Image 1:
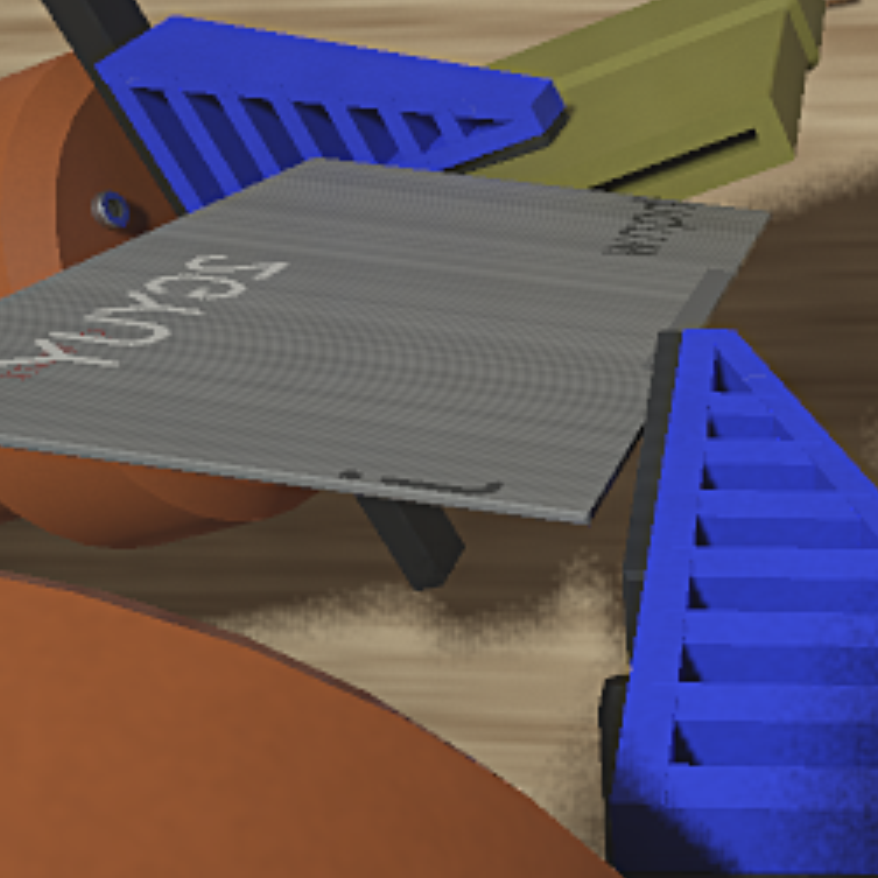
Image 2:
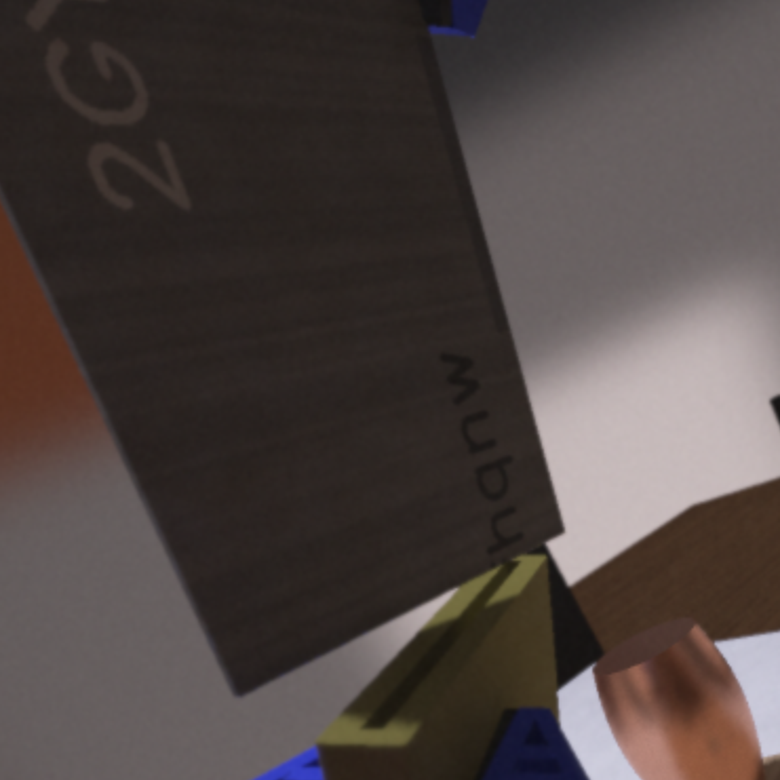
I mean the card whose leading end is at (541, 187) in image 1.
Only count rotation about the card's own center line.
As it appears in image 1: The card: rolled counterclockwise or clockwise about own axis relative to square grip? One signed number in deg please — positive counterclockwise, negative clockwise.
-4

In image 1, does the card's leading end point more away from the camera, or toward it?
Away

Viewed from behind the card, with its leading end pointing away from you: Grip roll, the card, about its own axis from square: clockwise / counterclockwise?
Clockwise
